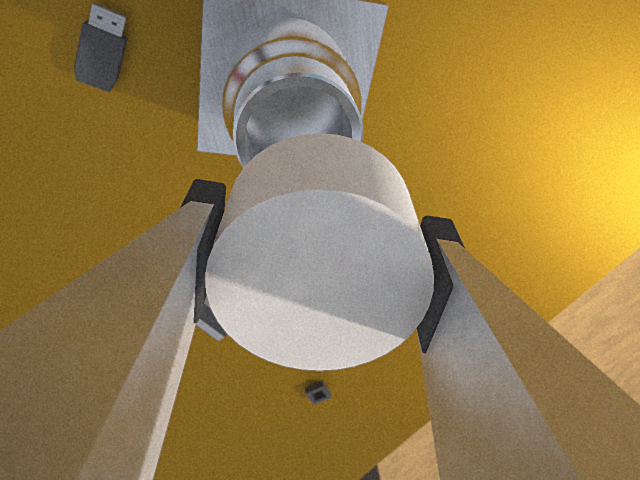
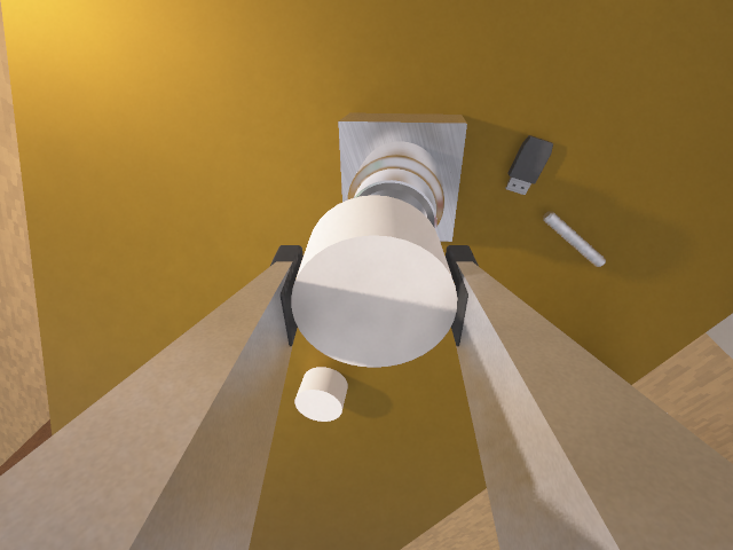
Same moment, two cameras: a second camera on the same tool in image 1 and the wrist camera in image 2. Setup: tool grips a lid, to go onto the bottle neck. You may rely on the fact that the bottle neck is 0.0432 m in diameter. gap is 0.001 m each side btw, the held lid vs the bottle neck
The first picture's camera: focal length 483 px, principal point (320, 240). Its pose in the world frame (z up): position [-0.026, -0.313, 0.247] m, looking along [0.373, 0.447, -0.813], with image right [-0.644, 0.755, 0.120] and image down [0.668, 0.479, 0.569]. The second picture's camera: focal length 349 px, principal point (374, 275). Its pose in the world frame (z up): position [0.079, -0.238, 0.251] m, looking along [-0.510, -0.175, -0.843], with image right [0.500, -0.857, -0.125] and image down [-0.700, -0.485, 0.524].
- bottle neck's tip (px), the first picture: (299, 139)
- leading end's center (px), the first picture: (319, 220)
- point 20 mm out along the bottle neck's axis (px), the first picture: (305, 166)
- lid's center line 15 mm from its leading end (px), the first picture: (319, 252)
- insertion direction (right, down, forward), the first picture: [-0.12, -0.57, 0.81]
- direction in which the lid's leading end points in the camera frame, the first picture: [0.00, -0.54, 0.84]
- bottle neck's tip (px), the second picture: (390, 225)
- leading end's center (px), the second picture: (374, 258)
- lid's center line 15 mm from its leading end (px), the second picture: (374, 281)
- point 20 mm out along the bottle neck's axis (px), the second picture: (386, 244)
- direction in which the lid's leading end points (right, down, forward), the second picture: [0.00, -0.54, 0.84]
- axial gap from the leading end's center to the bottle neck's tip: 42 mm
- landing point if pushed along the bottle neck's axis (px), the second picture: (385, 215)
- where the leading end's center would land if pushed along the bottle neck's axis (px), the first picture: (304, 154)
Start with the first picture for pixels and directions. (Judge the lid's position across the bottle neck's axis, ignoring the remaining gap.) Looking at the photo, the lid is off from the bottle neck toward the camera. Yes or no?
No
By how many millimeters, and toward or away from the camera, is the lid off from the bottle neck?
6 mm away from the camera.
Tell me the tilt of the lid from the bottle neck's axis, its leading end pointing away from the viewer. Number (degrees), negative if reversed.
3
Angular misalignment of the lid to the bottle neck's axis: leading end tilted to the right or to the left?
right
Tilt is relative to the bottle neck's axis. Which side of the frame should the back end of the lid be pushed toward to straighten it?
Right
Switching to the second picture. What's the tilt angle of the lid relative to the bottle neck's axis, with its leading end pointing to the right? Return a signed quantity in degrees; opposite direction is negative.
-7
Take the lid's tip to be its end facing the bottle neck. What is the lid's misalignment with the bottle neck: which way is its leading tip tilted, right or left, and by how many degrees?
Left, 7 degrees
